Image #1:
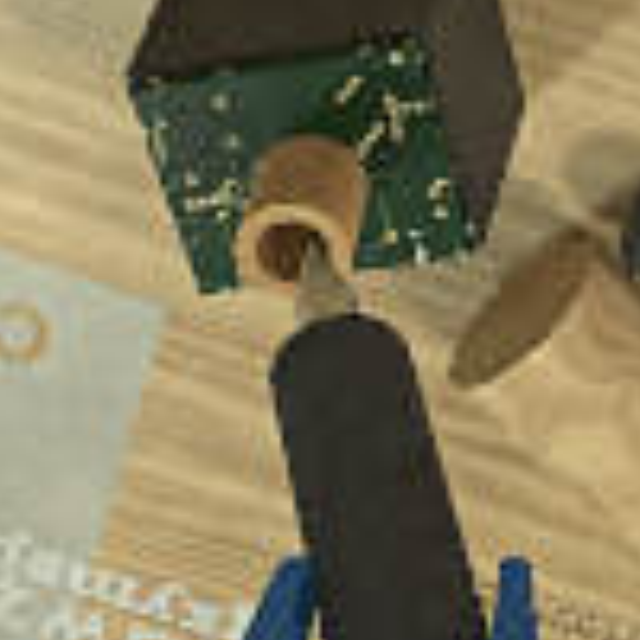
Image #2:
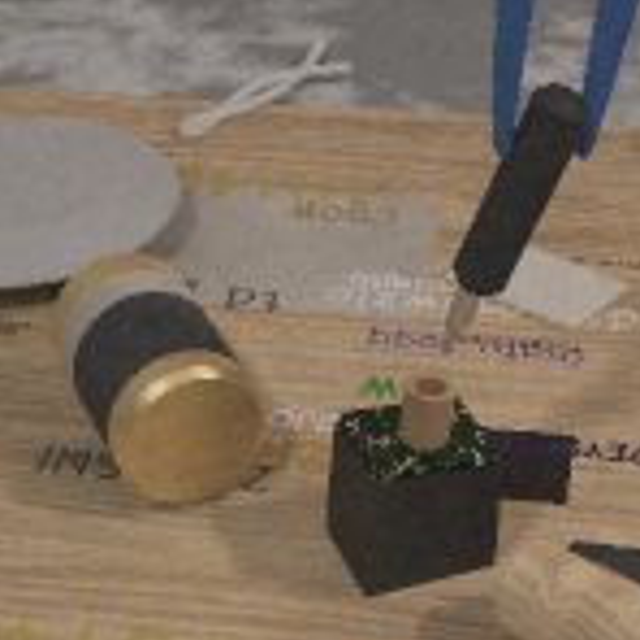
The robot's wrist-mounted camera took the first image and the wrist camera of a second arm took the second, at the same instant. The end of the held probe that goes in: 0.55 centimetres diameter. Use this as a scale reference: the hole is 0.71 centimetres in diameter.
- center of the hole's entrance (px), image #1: x=293, y=252
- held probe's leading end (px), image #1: x=311, y=247
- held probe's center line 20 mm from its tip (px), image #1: x=345, y=388
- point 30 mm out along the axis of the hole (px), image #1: x=236, y=461
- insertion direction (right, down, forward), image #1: [0.00, -0.52, 0.86]
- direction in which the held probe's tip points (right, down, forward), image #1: [-0.28, -0.54, 0.80]
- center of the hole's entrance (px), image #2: x=430, y=386
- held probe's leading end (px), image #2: x=442, y=350
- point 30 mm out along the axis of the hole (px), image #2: x=450, y=251
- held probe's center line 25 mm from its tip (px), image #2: x=494, y=244
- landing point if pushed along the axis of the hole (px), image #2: x=439, y=374
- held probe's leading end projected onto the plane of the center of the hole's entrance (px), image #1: x=320, y=212
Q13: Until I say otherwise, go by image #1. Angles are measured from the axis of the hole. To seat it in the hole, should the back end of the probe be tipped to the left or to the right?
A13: left
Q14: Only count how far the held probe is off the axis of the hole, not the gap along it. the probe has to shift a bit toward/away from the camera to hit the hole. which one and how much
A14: away, 5.1 mm
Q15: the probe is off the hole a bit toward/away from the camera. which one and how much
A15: toward, 5.1 mm
